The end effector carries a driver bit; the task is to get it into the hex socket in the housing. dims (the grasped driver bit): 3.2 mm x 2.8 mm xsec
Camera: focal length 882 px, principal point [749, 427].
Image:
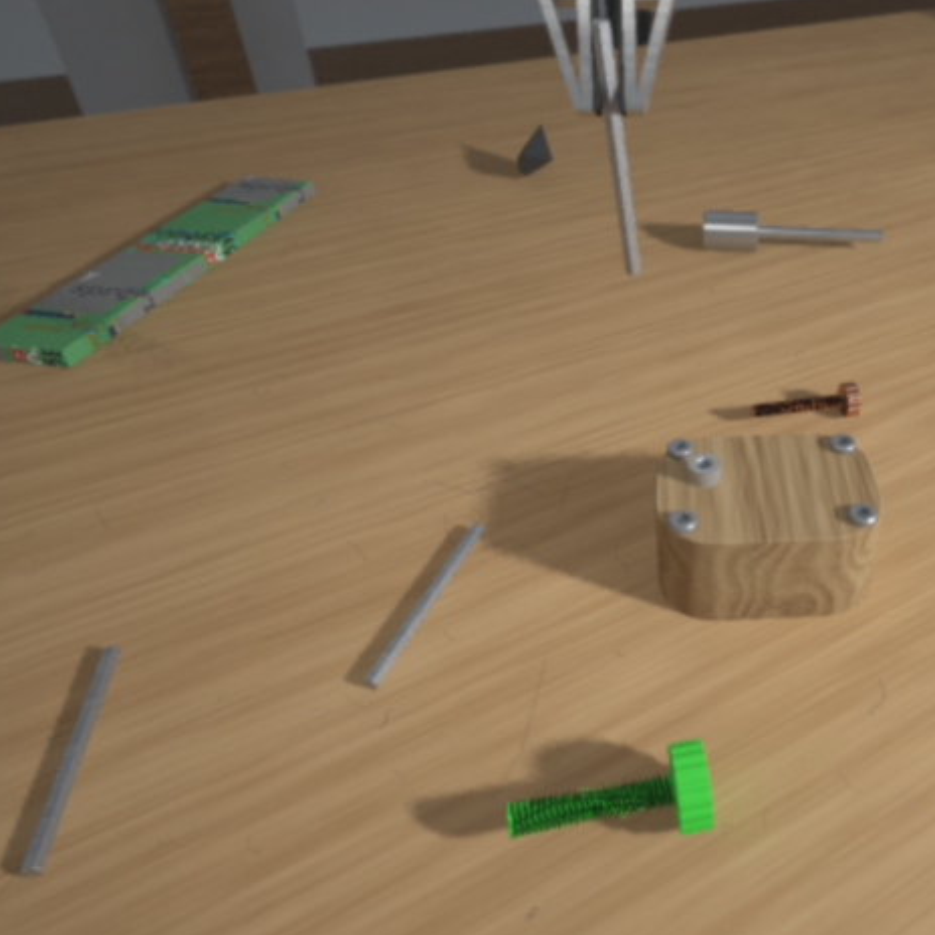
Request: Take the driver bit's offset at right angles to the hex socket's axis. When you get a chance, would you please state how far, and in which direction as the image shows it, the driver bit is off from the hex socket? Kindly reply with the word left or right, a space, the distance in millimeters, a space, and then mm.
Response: left 12.9 mm
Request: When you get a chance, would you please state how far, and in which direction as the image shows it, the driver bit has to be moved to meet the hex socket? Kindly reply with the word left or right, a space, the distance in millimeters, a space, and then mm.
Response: right 12.9 mm
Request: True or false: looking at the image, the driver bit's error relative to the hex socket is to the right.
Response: False
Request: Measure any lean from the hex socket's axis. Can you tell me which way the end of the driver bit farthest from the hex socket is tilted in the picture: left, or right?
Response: Left
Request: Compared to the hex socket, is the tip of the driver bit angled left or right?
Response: Right.
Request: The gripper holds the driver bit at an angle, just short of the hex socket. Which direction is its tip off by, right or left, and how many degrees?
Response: Right, 4 degrees
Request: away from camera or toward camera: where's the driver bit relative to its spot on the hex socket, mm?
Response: away from camera, 11.2 mm
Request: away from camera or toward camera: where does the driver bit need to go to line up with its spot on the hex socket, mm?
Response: toward camera, 11.2 mm
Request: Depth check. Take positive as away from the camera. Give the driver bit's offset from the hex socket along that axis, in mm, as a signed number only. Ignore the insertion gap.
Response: +11.2
